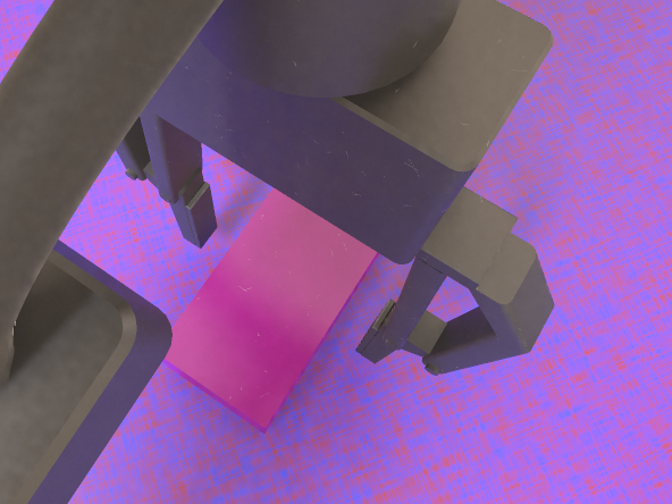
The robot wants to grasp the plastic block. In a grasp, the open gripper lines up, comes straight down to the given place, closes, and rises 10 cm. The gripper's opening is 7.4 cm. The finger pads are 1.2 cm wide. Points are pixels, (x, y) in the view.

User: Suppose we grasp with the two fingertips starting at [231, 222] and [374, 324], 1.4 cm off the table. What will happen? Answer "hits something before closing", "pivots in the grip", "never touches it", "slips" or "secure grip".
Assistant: secure grip
